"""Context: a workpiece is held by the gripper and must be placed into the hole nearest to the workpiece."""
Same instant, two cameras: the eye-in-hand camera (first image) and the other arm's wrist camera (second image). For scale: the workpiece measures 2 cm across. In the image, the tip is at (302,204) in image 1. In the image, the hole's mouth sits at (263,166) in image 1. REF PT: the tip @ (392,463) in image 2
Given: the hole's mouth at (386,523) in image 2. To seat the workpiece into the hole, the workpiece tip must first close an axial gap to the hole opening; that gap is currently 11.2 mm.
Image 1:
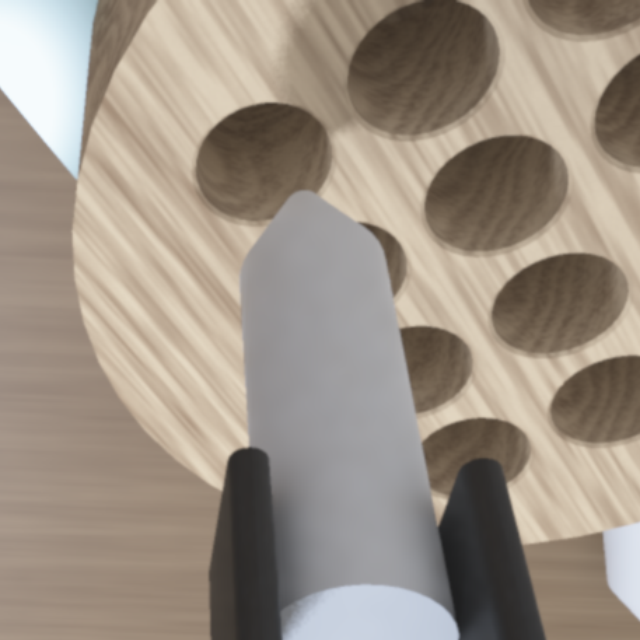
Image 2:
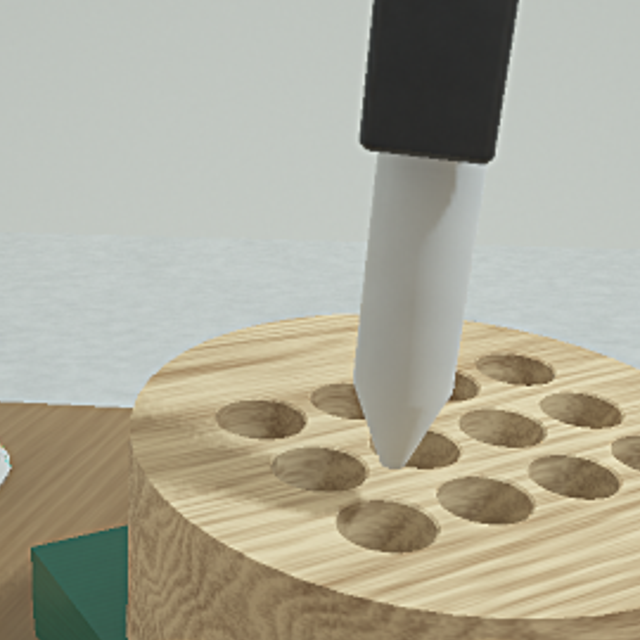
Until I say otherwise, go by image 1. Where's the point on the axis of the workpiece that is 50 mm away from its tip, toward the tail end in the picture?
(330,430)

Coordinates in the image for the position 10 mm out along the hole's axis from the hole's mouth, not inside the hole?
(266,201)

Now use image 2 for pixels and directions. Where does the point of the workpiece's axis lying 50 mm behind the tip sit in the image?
(423,227)

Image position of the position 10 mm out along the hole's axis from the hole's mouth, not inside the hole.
(392,481)

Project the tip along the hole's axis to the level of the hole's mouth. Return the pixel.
(386,510)

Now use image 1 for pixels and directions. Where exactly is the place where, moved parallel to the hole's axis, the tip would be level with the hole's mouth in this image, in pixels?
(297,164)

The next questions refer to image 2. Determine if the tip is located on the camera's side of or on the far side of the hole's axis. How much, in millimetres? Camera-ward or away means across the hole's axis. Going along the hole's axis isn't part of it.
far side, 5 mm

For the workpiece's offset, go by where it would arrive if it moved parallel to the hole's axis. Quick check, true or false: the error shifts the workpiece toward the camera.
False
